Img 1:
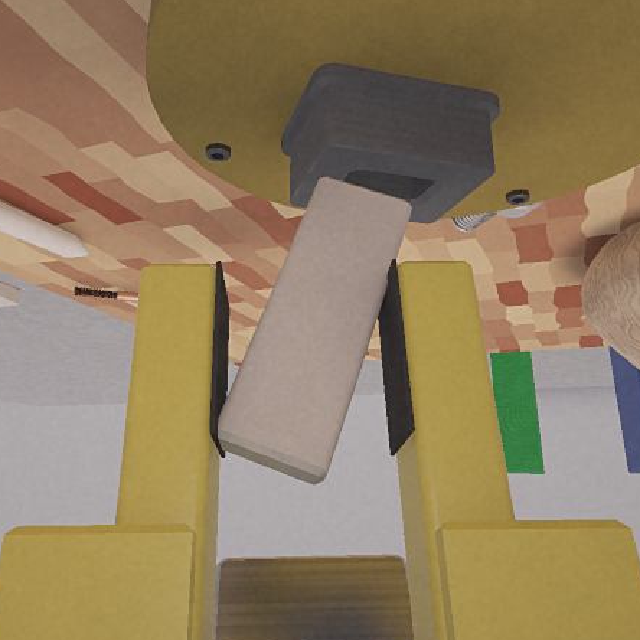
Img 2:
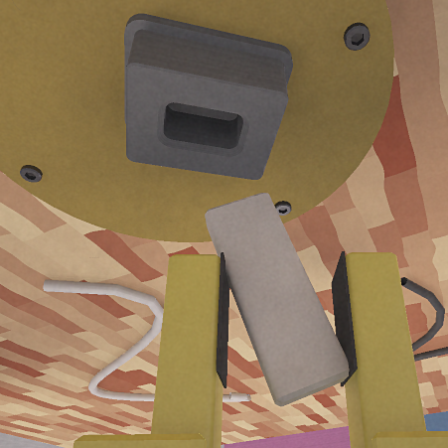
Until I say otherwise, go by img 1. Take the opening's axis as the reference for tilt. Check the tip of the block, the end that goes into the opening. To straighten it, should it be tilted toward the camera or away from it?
Toward the camera
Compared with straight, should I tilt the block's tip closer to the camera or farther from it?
Closer to the camera.
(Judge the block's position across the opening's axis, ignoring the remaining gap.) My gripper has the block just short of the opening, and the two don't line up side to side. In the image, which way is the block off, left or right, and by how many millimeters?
Left, 4.1 mm
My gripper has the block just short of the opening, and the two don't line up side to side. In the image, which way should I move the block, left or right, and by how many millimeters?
Right, 4.1 mm
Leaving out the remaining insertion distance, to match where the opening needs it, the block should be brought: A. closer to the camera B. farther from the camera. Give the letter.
B
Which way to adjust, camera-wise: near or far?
Far.
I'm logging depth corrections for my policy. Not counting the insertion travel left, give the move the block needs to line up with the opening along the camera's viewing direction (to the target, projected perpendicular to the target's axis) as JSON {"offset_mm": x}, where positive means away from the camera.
{"offset_mm": 16.3}
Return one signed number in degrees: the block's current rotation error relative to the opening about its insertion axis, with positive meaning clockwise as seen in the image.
-15
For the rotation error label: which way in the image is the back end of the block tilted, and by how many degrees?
Left, 17°
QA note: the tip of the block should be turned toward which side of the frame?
Left
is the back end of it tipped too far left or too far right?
left
